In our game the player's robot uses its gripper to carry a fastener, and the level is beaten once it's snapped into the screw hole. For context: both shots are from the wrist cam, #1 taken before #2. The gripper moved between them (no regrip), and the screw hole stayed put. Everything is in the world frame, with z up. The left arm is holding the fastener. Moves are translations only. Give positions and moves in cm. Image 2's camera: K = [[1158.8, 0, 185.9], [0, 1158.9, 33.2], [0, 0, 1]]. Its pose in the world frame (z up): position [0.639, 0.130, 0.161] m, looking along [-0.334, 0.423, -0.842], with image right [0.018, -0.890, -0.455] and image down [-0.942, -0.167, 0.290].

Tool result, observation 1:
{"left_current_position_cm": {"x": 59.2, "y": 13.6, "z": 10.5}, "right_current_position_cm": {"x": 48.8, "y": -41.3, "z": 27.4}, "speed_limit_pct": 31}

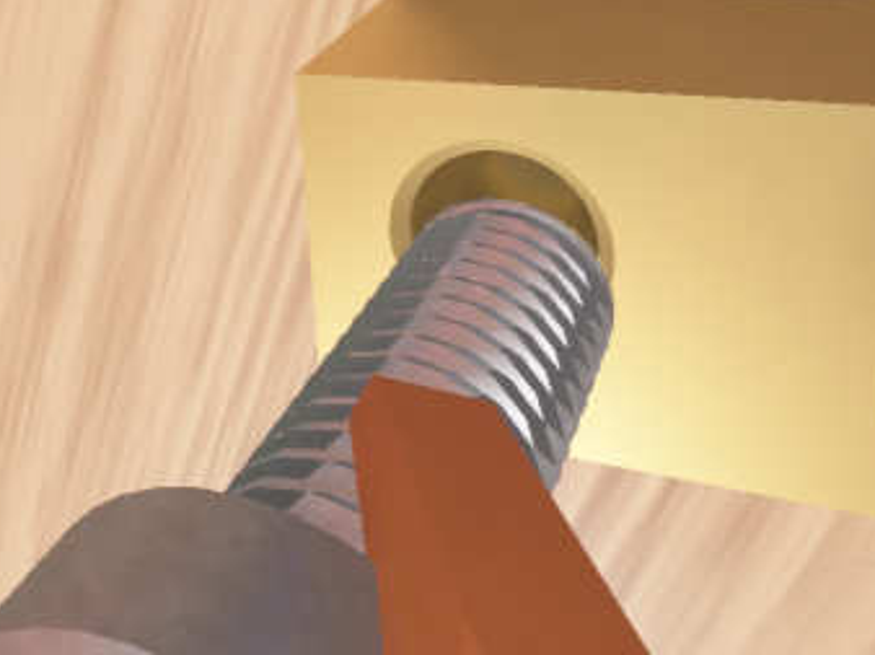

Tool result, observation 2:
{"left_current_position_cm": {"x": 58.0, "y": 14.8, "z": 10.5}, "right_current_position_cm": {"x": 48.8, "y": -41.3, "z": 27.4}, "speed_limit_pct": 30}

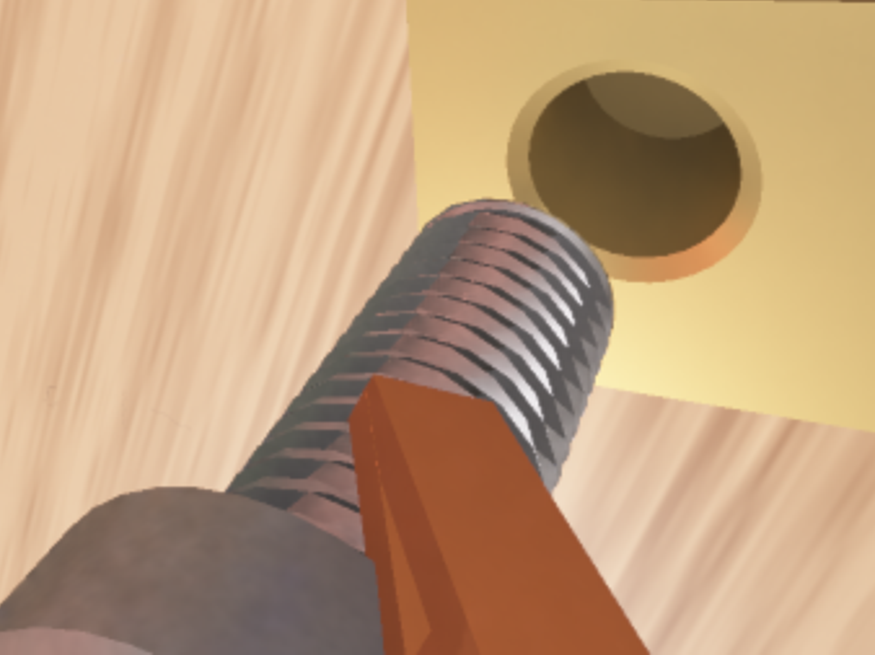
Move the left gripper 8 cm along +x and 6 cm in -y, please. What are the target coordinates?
{"x": 66.0, "y": 8.8, "z": 10.5}

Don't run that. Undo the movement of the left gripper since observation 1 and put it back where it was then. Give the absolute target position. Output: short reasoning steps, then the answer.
Now at {"x": 58.0, "y": 14.8, "z": 10.5}
Move by {"x": 1.2, "y": -1.2, "z": 0.0}
x: 58.0 + 1.2 = 59.2
y: 14.8 - 1.2 = 13.6
z: 10.5 + 0.0 = 10.5
Answer: {"x": 59.2, "y": 13.6, "z": 10.5}
